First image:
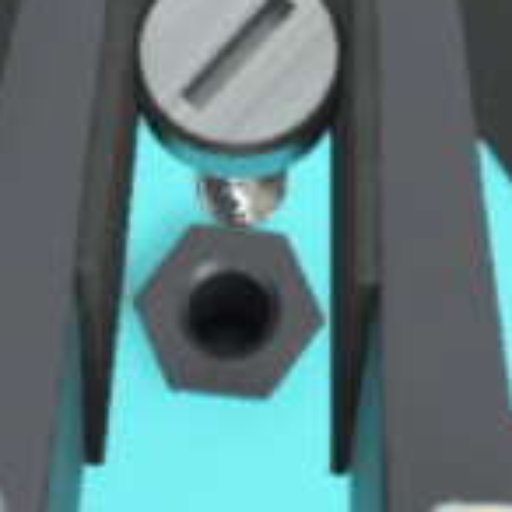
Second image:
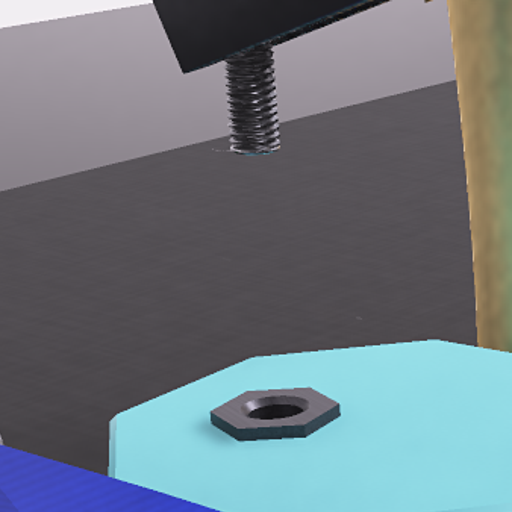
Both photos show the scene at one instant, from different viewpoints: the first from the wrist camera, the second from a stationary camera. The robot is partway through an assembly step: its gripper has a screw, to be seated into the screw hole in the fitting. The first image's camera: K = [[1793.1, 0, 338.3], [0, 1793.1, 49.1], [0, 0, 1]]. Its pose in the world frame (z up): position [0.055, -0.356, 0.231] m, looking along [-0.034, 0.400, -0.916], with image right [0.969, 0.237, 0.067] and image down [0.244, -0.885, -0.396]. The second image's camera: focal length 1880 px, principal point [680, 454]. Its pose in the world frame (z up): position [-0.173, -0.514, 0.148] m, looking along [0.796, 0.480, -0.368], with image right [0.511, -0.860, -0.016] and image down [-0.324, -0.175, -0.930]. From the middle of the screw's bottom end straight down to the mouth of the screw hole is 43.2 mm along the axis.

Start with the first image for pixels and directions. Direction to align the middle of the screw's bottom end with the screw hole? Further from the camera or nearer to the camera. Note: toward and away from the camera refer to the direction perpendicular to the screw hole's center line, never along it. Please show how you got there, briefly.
The first image: lower end at [241, 186], screw hole at [228, 308]
The second image: lower end at [255, 149], screw hole at [274, 407]
Let g be the gap along the axis, d the offset away from the first image's camera, and s the offset to the right in the first image
s ≈ 0.6 mm
In the first image it looks 10.4 mm out along the axis: 0.26 g + 0.97 d - 0.01 s = 10.4
In the second image it looks 40.7 mm out along the axis: 0.94 g + 0.17 d + 0.28 s = 40.7
Solving: g = 43.3 mm, d = -0.9 mm
So: Further
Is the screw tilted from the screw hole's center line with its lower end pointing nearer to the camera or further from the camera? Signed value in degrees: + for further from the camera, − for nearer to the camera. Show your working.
If it were straight, the screw would be seen about 19° from end-on
It's seen about 17° from end-on
Its rear end leans 19 - 17 = 2° nearer to the camera, so its lower end points further from the camera
So: 2
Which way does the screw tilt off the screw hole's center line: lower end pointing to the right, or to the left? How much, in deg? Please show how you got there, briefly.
Lower end at [241, 186]
30 mm back along its center line: [239, 62]
If it were straight, that would be at [248, 48]
The difference has a component of 9.2 px to the left
At about 14.14 px/mm, that's 9.2 / 14.14 = 0.7 mm
Its rear end leans asin(0.7 / 30) = 1° that way, so its lower end points to the right
So: Right, 1°
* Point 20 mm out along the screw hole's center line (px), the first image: [231, 254]
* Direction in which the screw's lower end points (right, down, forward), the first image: [-0.04, 0.36, 0.93]
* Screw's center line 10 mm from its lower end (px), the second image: [250, 86]
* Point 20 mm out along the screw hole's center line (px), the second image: [263, 291]
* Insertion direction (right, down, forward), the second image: [0.02, 0.93, 0.37]
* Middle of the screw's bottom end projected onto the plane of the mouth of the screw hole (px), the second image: [281, 406]
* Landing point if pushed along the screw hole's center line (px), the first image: [234, 316]
